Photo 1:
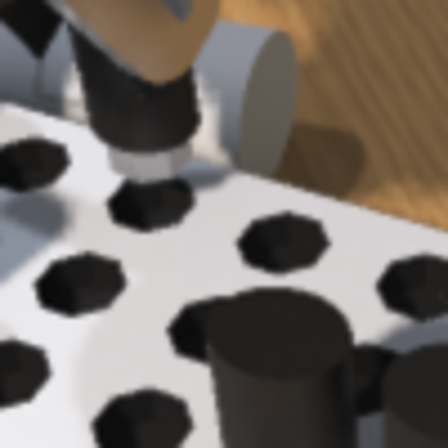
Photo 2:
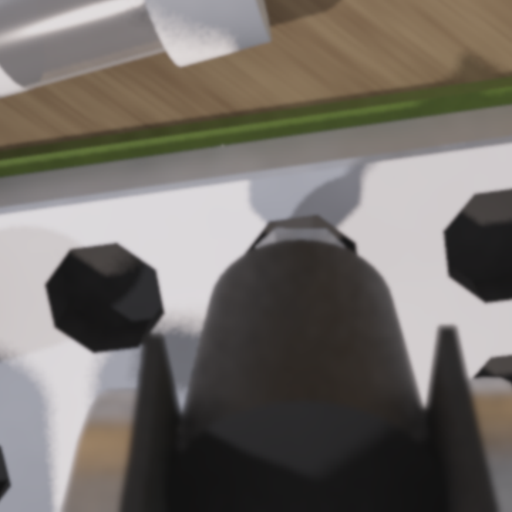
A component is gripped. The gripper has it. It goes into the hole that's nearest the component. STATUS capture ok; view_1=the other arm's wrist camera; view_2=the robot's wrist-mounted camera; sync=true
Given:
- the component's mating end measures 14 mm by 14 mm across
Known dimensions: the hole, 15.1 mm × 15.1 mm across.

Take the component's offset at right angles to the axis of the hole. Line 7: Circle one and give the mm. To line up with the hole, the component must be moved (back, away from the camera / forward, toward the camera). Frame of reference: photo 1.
Forward, toward the camera, 2 mm

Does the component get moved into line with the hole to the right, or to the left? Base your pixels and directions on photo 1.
left
